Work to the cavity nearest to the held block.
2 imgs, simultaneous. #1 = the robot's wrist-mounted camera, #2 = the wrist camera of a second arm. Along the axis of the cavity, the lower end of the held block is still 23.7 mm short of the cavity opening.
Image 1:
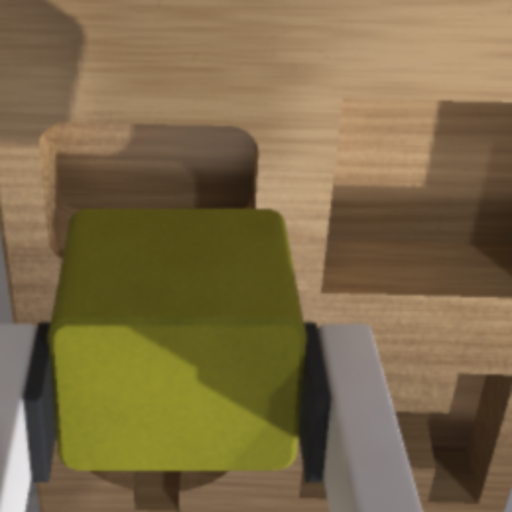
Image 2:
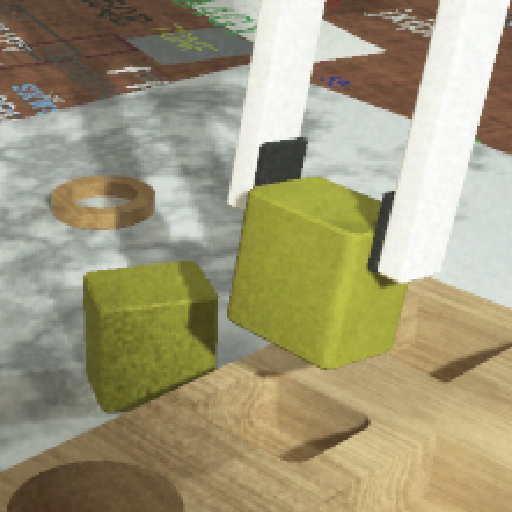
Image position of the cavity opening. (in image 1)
(149, 198)
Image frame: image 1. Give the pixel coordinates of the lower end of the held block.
(177, 278)
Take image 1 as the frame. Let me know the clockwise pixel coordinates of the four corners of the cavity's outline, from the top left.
(35, 121), (260, 126), (252, 268), (50, 263)
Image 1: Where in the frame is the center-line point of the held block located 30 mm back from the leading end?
(177, 393)
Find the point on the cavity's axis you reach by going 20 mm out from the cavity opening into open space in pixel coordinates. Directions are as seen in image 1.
(141, 269)
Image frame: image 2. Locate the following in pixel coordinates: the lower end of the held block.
(308, 334)
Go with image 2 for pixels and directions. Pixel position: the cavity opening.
(280, 414)
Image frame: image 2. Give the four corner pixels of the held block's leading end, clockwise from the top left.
(225, 318), (292, 300), (392, 350), (325, 371)
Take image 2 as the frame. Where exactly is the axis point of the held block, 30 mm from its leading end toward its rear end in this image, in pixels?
(333, 210)
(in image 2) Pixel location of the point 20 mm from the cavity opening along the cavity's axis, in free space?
(284, 341)
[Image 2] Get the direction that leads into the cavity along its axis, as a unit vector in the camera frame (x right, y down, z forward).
[0.03, 0.84, 0.54]
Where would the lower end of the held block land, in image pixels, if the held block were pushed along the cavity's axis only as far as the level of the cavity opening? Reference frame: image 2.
(302, 421)
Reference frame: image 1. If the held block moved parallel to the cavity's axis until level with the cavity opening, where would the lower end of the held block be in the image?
(183, 193)
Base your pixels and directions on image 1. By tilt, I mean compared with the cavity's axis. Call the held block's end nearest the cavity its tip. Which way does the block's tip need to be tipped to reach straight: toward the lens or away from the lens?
Toward the lens, by 8.4°.
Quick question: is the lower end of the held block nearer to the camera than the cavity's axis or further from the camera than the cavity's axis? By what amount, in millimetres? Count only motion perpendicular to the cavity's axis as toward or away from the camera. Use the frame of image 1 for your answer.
Nearer, 1.8 mm
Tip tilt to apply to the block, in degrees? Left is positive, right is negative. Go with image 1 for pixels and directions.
-1.9°
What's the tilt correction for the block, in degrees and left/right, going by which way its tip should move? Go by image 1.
1.9° right
